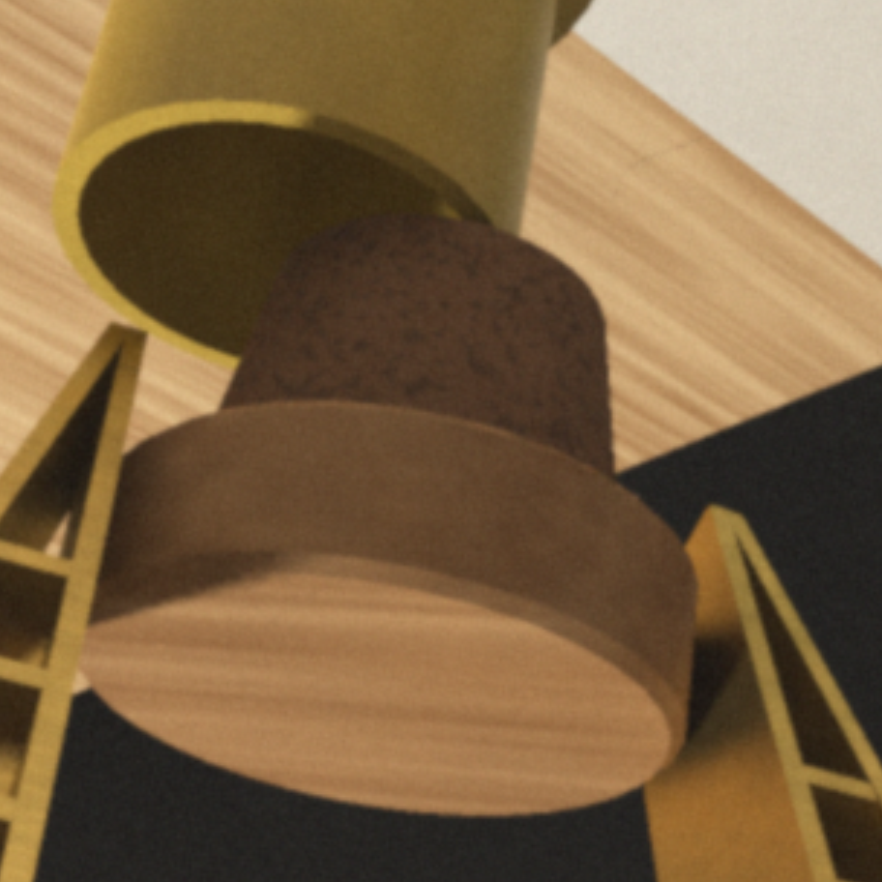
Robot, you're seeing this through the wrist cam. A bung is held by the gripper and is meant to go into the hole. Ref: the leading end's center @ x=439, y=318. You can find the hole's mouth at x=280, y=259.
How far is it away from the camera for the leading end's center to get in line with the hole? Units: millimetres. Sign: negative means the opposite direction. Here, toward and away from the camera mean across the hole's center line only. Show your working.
Leading end at x=439, y=318, hole at x=280, y=259
Gap along the axis ≈ 1.6 mm
Pushed straight in, it lands at x=442, y=302
Its miss has a component of 8.9 px away from the camera
Scale that way ≈ 7.12 px/mm
Offset = 8.9 / 7.12 = 1.2 mm
So: -1.2
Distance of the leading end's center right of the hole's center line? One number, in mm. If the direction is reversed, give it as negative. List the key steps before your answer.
Leading end at x=439, y=318, hole at x=280, y=259
Gap along the axis ≈ 1.6 mm
Pushed straight in, it lands at x=442, y=302
Its miss has a component of 166.9 px right
Scale that way ≈ 12.49 px/mm
Offset = 166.9 / 12.49 = 13.4 mm
So: 13.4
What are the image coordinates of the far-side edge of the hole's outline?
x=267, y=365
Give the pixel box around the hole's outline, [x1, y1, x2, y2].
[77, 121, 485, 372]
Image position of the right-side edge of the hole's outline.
x=482, y=301
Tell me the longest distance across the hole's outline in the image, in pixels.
414 px
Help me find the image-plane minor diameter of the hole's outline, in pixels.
238 px
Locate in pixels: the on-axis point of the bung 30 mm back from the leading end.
x=378, y=658
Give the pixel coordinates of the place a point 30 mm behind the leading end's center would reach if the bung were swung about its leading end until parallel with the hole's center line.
x=378, y=658
